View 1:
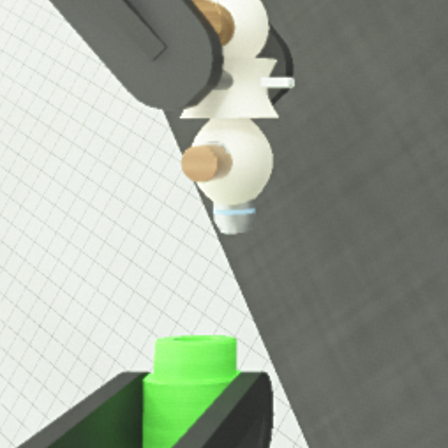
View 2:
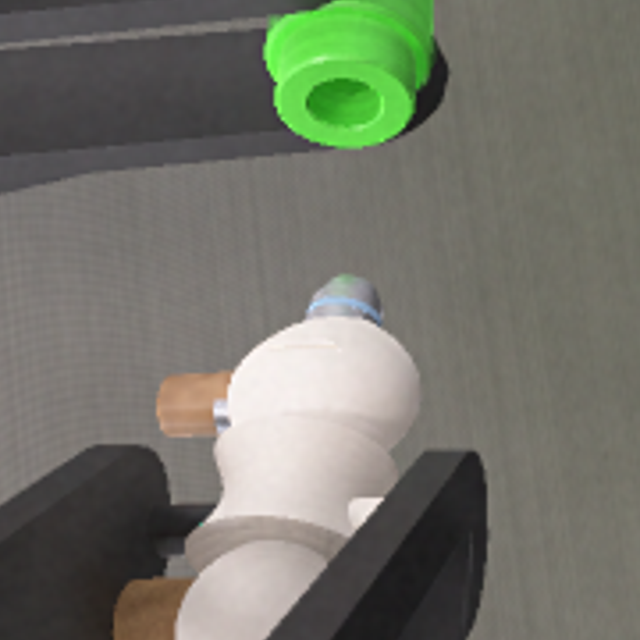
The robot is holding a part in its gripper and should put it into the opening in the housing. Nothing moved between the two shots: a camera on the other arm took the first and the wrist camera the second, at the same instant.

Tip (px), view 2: (352, 290)
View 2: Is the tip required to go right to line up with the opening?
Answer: No
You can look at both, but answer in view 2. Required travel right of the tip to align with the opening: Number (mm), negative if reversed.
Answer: -2
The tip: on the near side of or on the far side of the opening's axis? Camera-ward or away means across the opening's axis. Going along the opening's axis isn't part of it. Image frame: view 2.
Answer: Far side
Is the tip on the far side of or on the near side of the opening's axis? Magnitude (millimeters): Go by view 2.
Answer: Far side, 6 mm
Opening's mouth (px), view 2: (345, 105)
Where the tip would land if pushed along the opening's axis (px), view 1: (233, 339)
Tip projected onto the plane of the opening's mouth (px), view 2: (362, 149)
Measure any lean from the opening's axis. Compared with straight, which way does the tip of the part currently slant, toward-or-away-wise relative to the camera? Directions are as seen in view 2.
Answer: Toward the camera
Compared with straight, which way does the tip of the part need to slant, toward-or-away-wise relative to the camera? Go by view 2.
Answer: Away from the camera
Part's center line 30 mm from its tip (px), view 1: (227, 52)
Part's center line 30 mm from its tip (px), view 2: (277, 576)
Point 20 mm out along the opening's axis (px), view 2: (332, 260)
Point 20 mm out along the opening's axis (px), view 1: (198, 221)
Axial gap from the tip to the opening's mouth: 18 mm
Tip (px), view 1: (235, 231)
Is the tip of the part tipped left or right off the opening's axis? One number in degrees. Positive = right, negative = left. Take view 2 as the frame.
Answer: +8
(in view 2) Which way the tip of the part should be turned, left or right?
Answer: It should be turned to the left.
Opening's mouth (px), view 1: (196, 338)
